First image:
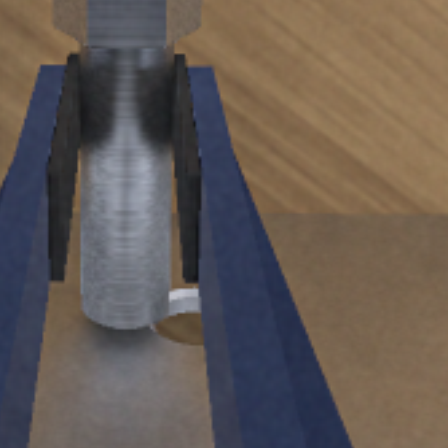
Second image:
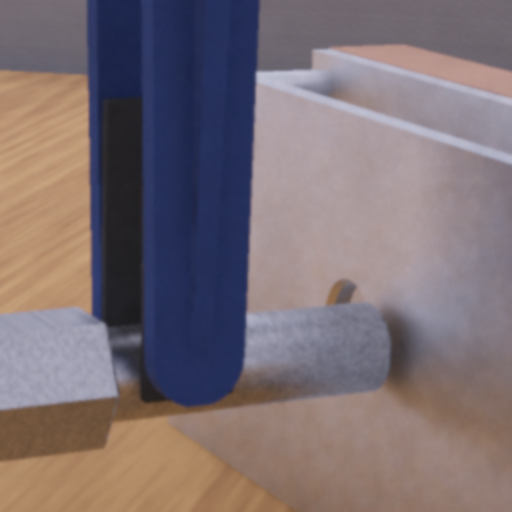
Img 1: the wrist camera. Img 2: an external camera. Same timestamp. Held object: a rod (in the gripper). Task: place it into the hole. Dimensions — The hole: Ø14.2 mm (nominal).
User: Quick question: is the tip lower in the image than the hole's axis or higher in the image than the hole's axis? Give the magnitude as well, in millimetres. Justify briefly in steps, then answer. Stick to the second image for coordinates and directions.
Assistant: Tip at (372, 346), hole at (347, 330)
Gap along the axis ≈ 1.6 mm
Pushed straight in, it lands at (381, 345)
Its miss has a component of 18.1 px down in the image
Scale that way ≈ 6.56 px/mm
Offset = 18.1 / 6.56 = 2.8 mm
Answer: lower, 2.8 mm
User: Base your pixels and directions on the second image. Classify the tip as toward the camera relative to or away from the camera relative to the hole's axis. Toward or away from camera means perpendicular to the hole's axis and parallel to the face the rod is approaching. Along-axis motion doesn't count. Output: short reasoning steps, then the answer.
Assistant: The second image: tip at (372, 346), hole at (347, 330)
The first image: tip at (125, 307), hole at (198, 315)
Let g be the gap along the axis, d the offset away from the second image's camera, and s the offset downward in the second image
s ≈ 2.8 mm
In the second image it looks -3.5 mm out along the axis: 0.89 g + 0.45 d = -3.5
In the first image it looks -11.2 mm across the axis (right is positive): 0.94 d - 0.34 s = -11.2
Solving: g = 1.6 mm, d = -10.9 mm
Answer: toward
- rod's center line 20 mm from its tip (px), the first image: (126, 188)
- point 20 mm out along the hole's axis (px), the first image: (201, 197)
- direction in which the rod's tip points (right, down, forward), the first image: [-0.01, 0.95, 0.32]
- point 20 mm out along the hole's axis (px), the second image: (229, 342)
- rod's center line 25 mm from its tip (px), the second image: (220, 362)
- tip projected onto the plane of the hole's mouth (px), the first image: (125, 316)
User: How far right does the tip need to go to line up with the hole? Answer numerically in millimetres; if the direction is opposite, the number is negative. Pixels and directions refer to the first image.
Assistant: 11.2
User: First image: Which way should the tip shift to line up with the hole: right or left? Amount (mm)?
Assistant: right, 11.2 mm
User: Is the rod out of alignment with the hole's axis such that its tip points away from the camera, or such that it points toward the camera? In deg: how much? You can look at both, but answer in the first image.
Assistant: 0 degrees
